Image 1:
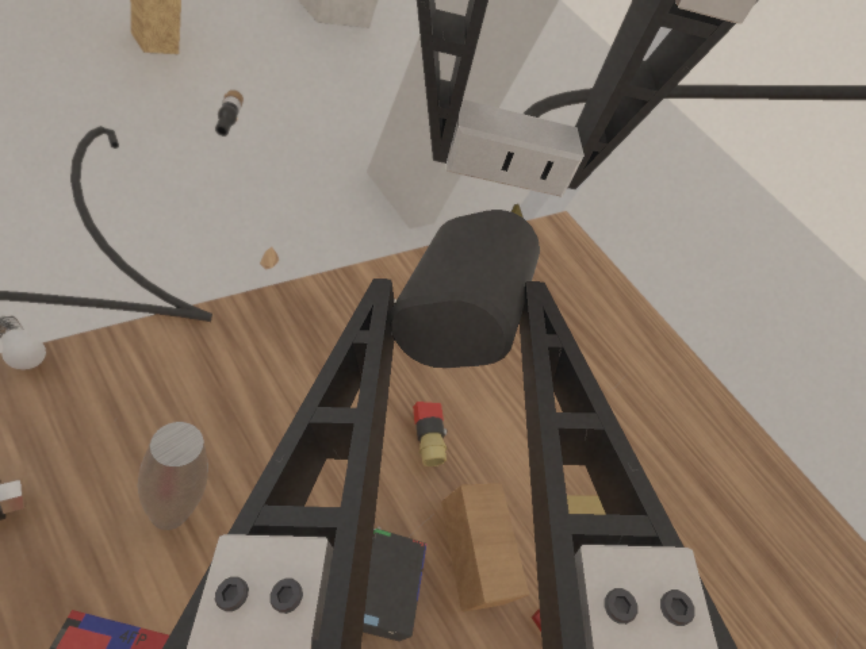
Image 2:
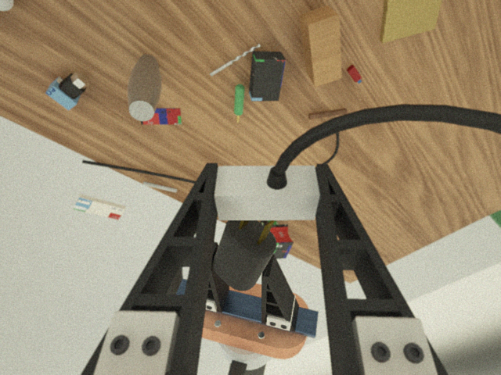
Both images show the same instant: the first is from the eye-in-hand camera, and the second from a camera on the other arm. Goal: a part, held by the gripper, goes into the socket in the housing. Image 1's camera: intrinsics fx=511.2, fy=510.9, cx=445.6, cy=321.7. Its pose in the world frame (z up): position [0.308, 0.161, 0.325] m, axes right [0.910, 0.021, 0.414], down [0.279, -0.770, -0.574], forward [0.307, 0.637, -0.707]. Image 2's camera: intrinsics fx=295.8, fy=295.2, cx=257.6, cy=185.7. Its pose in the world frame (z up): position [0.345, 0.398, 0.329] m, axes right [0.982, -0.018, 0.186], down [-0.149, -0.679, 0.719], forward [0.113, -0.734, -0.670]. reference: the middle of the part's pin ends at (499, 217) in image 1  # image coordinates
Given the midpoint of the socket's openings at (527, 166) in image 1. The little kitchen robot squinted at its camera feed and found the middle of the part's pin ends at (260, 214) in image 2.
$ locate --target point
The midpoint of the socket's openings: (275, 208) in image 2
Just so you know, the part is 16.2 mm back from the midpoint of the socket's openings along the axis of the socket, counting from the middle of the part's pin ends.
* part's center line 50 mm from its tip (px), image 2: (236, 267)
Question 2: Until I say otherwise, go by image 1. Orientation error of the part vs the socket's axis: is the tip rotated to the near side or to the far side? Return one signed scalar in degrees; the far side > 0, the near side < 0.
11
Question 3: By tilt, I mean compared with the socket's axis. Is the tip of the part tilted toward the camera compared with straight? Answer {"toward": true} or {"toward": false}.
{"toward": false}
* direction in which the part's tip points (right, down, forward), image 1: [0.29, -0.64, 0.71]
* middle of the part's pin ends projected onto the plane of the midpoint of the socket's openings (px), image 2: (260, 193)
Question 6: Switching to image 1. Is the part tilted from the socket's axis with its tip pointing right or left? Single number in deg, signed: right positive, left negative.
14
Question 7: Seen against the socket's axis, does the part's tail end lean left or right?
left
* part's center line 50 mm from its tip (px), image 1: (451, 326)
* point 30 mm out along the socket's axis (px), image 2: (273, 244)
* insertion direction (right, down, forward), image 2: [-0.01, -0.67, -0.75]
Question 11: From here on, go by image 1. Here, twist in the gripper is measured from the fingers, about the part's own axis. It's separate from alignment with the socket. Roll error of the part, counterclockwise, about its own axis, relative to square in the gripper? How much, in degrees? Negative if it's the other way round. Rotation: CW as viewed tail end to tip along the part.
23
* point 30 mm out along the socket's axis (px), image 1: (535, 231)
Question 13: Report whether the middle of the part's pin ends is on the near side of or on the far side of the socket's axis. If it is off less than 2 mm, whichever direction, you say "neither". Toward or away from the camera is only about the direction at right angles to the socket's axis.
far side
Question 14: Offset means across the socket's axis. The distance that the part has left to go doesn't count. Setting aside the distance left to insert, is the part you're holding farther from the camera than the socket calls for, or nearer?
Farther
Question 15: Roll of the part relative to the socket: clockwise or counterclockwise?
counterclockwise
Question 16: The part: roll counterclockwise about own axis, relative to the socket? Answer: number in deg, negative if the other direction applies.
38
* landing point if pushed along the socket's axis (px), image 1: (497, 184)
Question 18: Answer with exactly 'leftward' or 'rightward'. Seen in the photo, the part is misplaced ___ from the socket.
leftward
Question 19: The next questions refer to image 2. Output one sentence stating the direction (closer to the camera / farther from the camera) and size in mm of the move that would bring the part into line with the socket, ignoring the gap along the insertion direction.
Move it 8.3 mm closer to the camera.
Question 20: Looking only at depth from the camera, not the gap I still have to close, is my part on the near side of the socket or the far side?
It's on the far side.
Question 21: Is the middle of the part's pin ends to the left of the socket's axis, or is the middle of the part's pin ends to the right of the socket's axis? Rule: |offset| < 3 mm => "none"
left
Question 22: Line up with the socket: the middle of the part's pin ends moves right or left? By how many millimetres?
right, 7.0 mm
